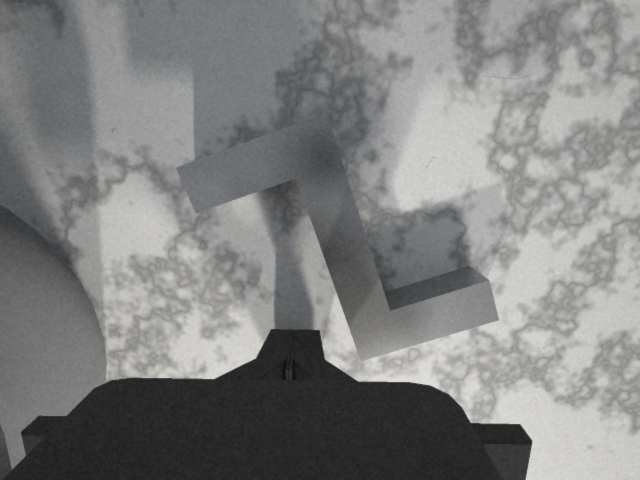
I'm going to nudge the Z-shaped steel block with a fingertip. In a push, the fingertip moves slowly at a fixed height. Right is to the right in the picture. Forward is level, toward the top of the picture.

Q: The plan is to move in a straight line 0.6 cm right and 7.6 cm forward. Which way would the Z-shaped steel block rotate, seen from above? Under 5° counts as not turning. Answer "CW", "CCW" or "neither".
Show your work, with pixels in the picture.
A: The push goes from (295, 351) to (310, 146).
In the picture, it goes mostly up.
The center of mass is at (343, 241).
The push's line passes left of the center of mass.
Pushing up, left of the center of mass, turns it clockwise.
Answer: CW
